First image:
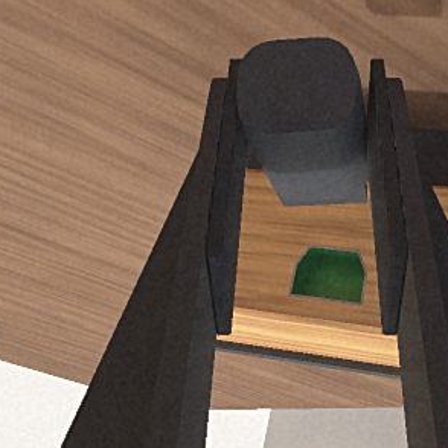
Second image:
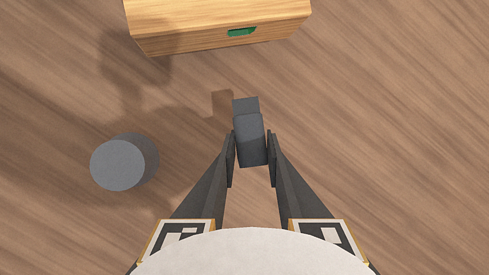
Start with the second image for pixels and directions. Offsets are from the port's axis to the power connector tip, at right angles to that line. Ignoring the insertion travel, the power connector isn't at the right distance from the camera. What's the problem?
It's too far from the camera.
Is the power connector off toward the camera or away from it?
away
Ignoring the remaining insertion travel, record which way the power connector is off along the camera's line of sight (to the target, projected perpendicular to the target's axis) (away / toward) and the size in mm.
Away, 5.5 mm
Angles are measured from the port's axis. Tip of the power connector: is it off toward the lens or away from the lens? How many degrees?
Away from the lens, 8.2°
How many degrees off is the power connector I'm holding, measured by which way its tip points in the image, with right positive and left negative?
3.1°
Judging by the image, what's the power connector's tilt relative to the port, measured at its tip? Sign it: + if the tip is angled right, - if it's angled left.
3.1°
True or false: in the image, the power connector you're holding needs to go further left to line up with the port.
False
